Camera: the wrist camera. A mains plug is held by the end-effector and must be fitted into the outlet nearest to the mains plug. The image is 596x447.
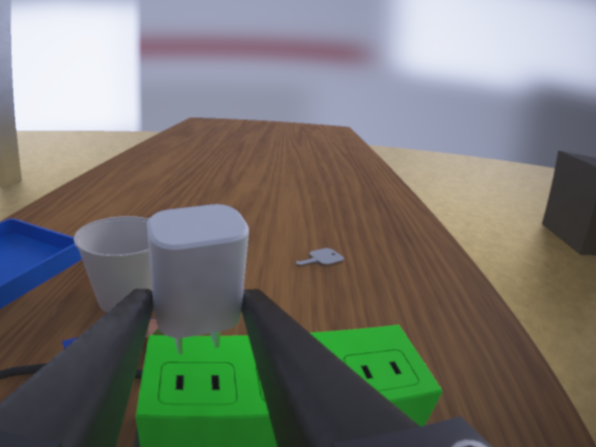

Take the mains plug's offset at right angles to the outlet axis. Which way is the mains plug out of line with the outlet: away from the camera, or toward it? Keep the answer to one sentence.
It is out of line away from the camera.
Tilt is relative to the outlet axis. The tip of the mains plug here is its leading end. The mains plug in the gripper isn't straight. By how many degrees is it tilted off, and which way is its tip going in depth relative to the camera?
9°, tip away from the camera
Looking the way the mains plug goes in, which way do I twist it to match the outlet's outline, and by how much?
Clockwise, 14°
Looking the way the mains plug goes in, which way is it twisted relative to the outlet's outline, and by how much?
Counterclockwise, 14°
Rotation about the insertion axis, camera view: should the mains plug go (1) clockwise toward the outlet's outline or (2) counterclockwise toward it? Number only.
1
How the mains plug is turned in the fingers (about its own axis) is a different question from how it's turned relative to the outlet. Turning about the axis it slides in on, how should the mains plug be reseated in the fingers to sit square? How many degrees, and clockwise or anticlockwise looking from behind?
14 degrees clockwise
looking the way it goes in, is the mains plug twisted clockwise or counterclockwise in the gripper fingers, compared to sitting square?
counterclockwise
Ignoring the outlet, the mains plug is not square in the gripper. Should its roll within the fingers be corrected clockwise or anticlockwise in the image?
Clockwise
